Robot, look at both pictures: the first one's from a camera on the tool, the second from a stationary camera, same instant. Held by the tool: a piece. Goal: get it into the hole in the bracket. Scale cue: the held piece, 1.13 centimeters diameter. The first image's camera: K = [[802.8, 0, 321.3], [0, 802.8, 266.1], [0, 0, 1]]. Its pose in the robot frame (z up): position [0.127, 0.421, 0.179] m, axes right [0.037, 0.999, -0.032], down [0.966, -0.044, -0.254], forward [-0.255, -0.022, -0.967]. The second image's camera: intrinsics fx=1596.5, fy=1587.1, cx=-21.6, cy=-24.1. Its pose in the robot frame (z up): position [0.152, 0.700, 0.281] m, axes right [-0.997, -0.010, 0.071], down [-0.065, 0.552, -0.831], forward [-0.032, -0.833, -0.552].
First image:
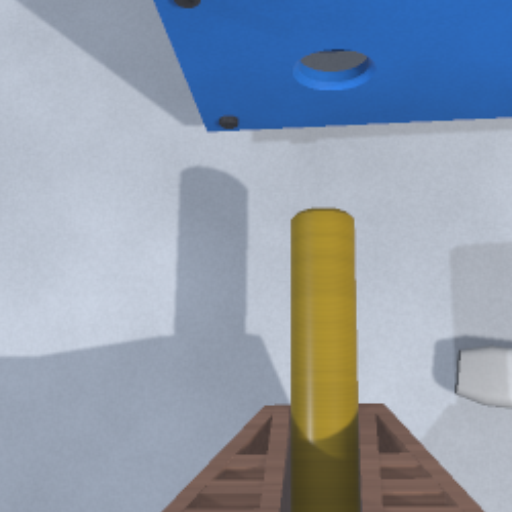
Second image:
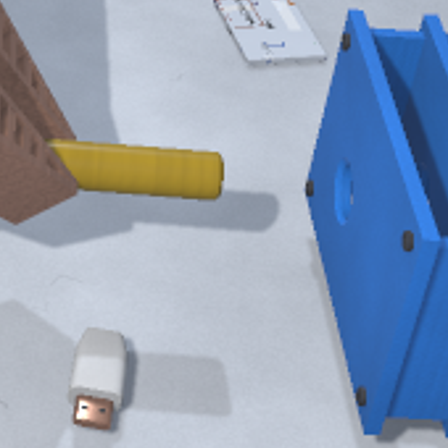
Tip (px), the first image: (322, 216)
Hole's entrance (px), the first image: (334, 71)
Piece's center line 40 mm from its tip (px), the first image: (324, 447)
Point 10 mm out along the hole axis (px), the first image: (336, 120)
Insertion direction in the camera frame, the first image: [-0.04, -0.97, 0.25]
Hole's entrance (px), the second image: (343, 191)
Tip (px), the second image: (220, 176)
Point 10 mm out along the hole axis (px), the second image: (299, 188)
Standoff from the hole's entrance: 27.9 mm
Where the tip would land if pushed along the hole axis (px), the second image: (340, 184)
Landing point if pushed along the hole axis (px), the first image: (317, 73)

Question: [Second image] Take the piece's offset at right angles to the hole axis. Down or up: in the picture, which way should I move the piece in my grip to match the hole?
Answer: down

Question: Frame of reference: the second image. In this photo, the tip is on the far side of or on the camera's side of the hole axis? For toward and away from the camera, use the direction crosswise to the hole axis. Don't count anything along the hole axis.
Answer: Far side

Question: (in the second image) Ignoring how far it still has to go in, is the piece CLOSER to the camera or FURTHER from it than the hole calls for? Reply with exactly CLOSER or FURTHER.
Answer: FURTHER
